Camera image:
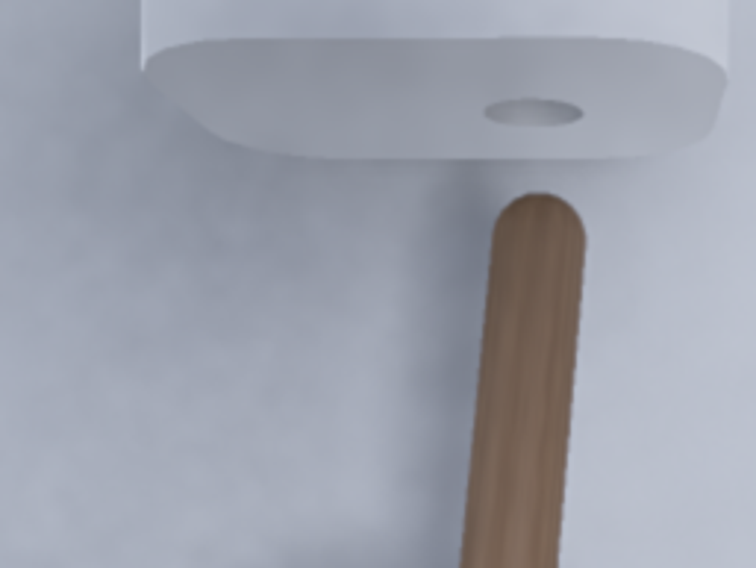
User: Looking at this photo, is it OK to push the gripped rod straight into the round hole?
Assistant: No. Tilt the gripped rod's tail end 5.3° to the right and 8.9° away from the viewer, pivoting on its tip. Shift the gripped rod 0.8 mm to the left and 1.0 mm away from the viewer. Then slide it straight in.
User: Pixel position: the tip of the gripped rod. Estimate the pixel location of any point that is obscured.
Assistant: (543, 196)
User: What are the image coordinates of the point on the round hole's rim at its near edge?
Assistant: (533, 99)
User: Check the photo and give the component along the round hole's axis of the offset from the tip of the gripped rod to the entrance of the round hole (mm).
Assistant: 6.8
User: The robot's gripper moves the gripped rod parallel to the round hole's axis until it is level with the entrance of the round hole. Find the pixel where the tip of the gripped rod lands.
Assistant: (543, 110)
